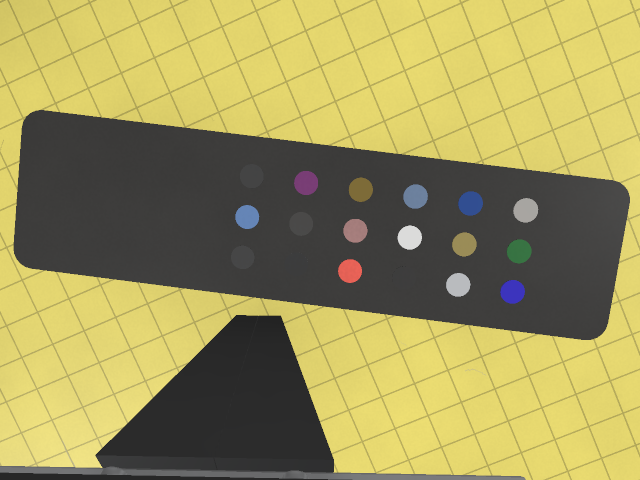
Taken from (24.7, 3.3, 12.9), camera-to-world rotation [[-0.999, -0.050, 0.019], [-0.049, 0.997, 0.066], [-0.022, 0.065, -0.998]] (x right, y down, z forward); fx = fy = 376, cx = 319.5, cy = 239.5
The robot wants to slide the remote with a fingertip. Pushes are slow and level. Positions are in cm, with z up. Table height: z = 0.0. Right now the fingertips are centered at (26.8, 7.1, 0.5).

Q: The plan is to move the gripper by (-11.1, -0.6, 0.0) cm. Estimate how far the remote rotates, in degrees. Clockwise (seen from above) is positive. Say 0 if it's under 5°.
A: 0

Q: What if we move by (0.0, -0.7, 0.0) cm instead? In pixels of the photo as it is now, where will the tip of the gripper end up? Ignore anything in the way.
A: (261, 305)

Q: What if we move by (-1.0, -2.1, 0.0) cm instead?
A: (293, 266)
